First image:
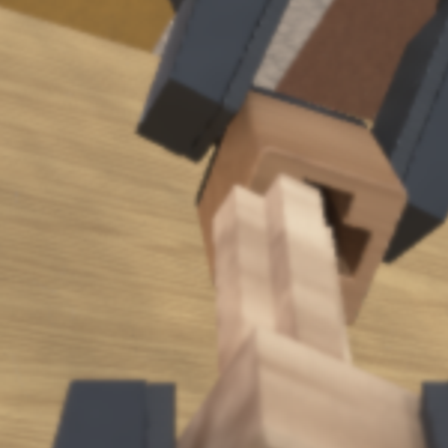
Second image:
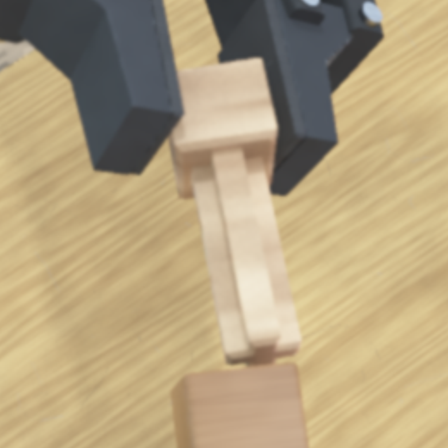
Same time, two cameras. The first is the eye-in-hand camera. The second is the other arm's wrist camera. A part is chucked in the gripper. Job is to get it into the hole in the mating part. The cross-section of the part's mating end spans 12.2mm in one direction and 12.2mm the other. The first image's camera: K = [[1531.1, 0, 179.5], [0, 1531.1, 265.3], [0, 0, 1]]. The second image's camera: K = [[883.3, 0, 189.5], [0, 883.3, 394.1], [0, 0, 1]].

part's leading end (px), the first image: (271,219)
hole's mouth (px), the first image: (309,239)
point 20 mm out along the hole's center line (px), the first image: (336,311)
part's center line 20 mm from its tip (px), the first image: (281,324)
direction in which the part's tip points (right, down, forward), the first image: [0.00, -0.55, 0.83]
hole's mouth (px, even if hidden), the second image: (230,376)
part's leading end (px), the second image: (263,357)
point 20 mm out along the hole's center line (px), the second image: (214,256)
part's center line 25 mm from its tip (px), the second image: (236,220)
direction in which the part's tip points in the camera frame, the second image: [0.16, 0.94, -0.31]
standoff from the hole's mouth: 2 mm
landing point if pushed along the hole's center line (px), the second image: (265,371)
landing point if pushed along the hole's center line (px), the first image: (269,212)
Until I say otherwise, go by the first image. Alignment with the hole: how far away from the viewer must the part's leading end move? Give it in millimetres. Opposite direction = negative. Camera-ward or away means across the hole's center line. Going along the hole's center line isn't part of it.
5
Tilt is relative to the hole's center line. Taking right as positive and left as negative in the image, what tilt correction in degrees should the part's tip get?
-7°
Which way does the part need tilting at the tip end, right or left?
Left
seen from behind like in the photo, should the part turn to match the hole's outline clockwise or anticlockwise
anticlockwise
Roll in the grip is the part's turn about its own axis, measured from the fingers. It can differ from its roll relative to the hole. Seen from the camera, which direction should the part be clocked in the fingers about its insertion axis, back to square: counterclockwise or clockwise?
counterclockwise
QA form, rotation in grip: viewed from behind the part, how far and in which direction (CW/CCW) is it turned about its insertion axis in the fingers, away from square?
28° CW
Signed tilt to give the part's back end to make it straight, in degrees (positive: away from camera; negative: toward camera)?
-9°
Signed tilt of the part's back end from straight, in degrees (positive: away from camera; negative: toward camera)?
+9°
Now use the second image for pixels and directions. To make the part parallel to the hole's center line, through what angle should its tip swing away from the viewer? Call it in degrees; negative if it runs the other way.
11
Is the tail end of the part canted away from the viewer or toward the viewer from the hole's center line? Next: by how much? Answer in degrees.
11 degrees away
